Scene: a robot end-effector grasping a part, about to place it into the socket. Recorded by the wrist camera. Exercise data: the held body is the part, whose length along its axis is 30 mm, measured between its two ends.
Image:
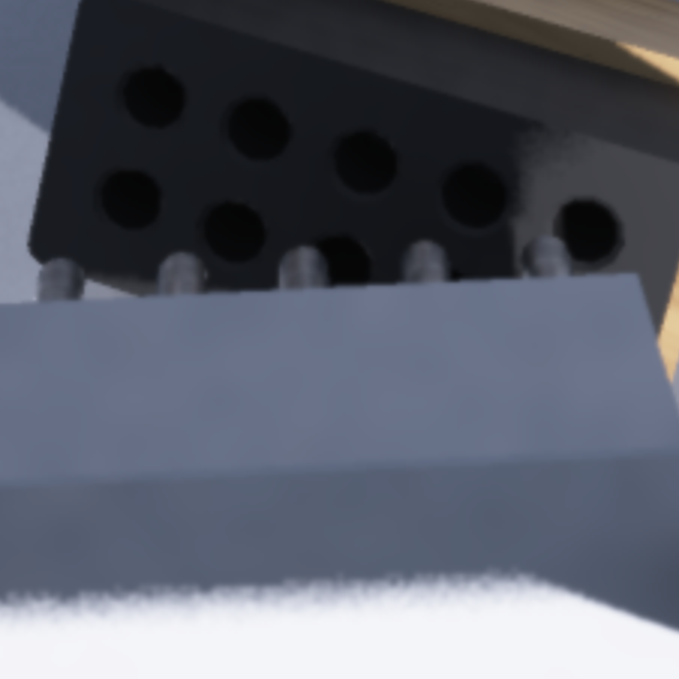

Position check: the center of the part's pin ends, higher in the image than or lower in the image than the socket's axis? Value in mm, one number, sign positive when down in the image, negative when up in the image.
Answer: 3.6
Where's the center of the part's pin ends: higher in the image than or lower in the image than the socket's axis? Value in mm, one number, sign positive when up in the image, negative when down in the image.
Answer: -3.6
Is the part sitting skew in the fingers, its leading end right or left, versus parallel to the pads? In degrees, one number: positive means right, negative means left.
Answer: 0
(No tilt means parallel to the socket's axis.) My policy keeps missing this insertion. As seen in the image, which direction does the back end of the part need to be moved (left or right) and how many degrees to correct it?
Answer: Left, 15 degrees
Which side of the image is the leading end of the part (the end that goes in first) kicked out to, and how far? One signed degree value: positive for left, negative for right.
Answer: 15°
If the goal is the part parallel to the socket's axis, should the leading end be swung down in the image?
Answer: yes
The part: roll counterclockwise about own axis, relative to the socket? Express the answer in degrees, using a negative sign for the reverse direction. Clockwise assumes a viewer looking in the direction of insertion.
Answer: 15
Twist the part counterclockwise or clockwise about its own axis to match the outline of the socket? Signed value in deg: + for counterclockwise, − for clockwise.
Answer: -15
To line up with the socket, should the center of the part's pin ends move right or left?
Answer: right
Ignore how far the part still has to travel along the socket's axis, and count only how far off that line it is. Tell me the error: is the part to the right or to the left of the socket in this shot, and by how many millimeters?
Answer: To the left, 0.7 millimeters
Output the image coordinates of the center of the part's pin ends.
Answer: (306, 321)
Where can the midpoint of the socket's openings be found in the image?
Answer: (351, 217)
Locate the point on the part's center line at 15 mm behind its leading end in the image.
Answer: (309, 450)
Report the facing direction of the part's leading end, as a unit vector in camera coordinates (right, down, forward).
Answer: [-0.02, -0.29, 0.96]
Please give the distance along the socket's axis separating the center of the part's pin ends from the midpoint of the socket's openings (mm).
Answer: 10.5
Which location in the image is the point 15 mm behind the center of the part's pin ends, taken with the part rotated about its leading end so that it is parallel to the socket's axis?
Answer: (246, 417)
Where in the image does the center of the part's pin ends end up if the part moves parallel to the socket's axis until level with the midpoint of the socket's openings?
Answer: (341, 265)
